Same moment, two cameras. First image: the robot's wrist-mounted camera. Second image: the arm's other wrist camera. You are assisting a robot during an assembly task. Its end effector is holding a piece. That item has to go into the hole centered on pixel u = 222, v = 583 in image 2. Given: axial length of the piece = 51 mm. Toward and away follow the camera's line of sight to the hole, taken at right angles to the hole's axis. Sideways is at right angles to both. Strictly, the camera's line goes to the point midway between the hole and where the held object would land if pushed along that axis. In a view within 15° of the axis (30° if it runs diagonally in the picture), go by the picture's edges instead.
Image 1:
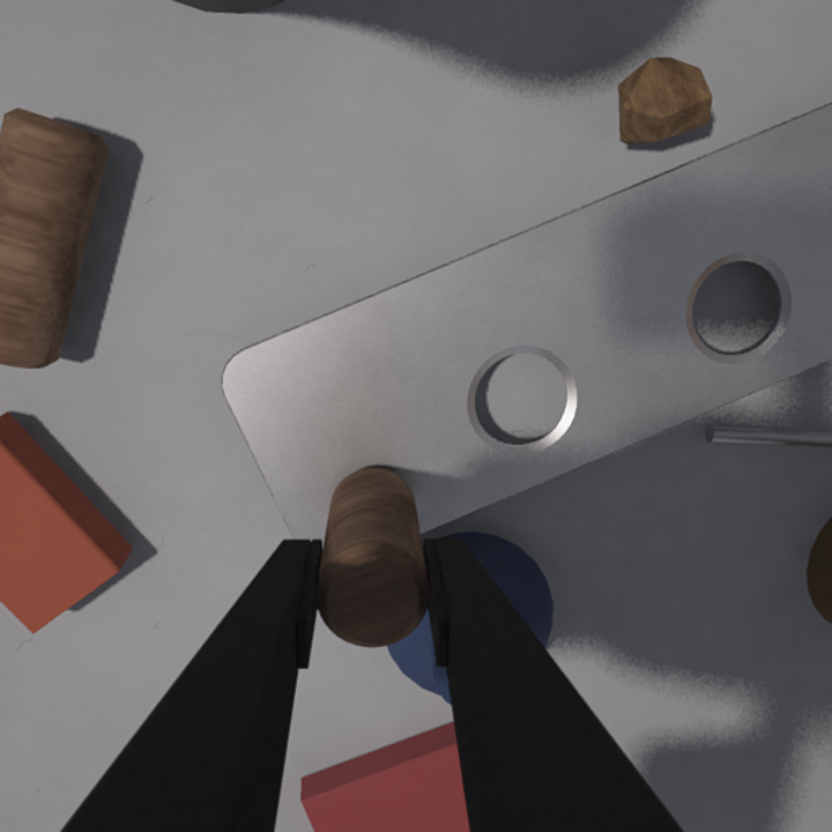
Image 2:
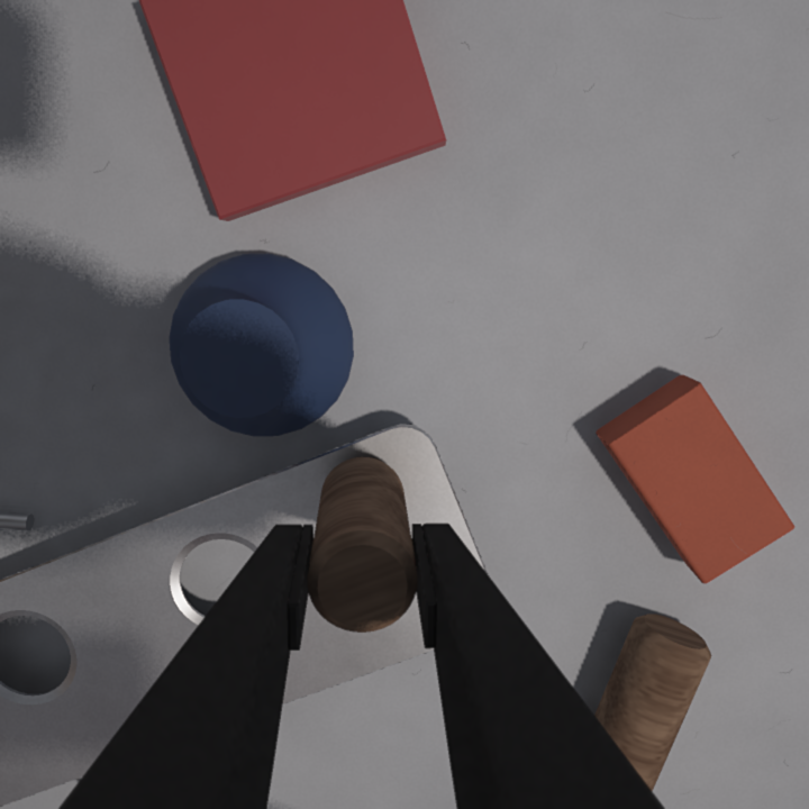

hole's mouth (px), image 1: (522, 401)
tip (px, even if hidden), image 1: (373, 506)
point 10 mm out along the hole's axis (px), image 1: (533, 410)
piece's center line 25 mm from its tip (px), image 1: (373, 545)
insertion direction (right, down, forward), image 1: [-0.13, -0.24, 0.96]
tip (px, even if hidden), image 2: (362, 494)
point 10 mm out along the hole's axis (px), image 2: (212, 600)
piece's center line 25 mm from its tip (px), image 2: (362, 532)
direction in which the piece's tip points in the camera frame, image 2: [-0.05, -0.21, 0.98]
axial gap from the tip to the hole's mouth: 1.7 mm
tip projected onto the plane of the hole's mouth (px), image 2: (363, 492)
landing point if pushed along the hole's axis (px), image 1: (372, 503)
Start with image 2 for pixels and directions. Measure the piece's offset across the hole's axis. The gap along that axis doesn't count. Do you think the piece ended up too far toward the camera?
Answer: Yes
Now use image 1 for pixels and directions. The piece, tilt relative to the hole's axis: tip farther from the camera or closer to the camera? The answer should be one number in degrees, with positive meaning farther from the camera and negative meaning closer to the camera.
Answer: 3
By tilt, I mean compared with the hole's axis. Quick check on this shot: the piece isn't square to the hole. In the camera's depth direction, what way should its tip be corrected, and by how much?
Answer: Toward the camera, 3°
